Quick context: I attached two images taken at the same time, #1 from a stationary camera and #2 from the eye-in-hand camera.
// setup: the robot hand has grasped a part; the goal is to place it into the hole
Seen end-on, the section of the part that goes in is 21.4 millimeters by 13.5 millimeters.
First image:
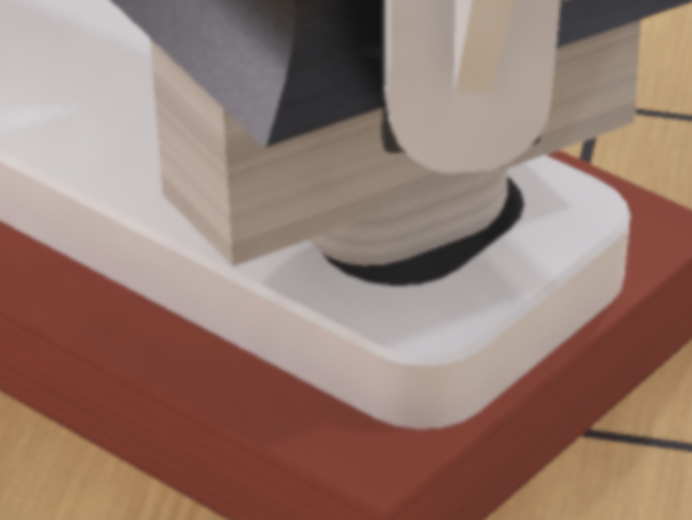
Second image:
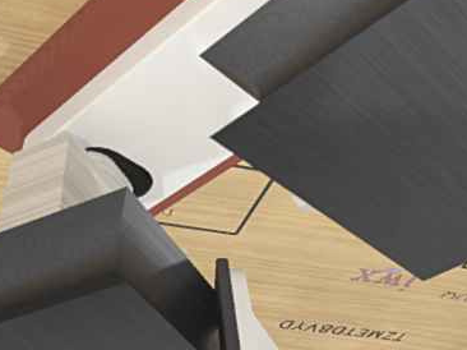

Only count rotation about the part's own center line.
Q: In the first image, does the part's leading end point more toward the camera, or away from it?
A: away
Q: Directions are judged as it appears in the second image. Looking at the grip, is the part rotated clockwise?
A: no
